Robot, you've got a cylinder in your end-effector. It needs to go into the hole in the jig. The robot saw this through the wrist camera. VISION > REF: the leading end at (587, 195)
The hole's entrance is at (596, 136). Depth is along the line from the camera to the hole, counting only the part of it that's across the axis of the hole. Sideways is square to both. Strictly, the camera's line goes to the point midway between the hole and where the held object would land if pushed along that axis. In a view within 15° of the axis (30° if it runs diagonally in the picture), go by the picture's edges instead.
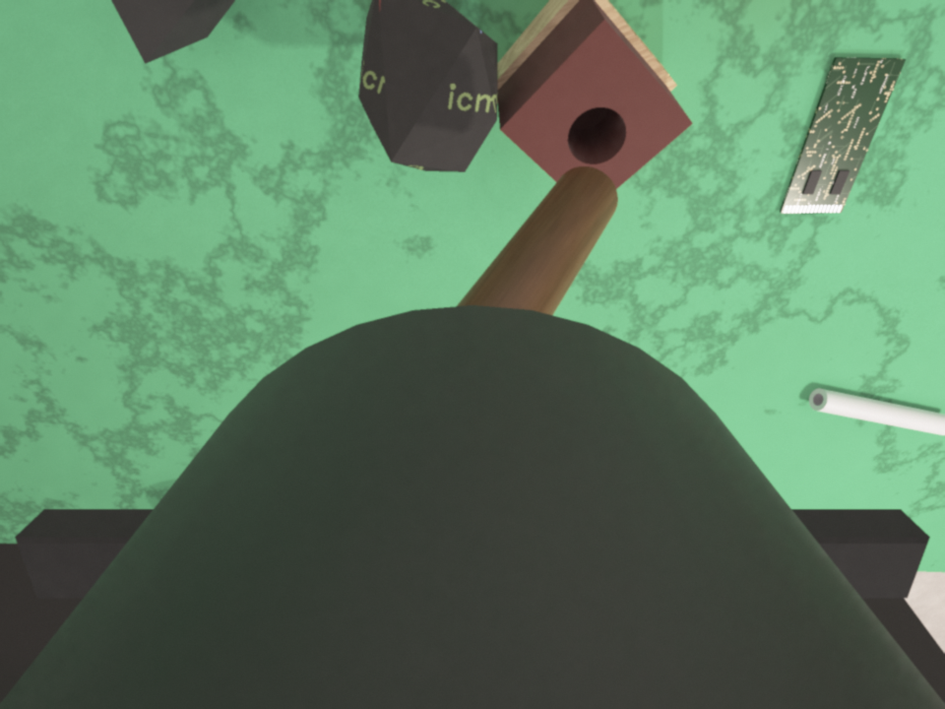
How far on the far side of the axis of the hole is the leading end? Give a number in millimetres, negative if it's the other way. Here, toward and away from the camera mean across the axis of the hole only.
1.2
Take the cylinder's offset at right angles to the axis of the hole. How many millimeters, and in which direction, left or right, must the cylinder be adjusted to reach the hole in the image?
8.8 mm, right
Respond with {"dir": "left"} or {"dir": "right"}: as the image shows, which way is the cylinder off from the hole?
{"dir": "left"}
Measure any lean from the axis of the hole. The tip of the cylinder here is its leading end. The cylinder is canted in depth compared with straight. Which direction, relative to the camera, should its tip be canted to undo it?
Toward the camera
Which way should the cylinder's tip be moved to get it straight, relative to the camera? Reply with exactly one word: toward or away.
toward
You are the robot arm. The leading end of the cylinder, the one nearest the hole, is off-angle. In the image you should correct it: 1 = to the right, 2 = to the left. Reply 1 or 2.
2
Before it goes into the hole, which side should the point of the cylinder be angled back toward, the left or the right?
It should be angled back toward the left.
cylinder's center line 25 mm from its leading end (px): (560, 233)
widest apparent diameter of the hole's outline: 62 px
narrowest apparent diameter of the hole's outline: 53 px
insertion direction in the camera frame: [0.00, -0.68, 0.74]
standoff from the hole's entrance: 33.6 mm
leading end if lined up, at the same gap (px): (613, 181)
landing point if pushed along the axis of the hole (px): (573, 150)
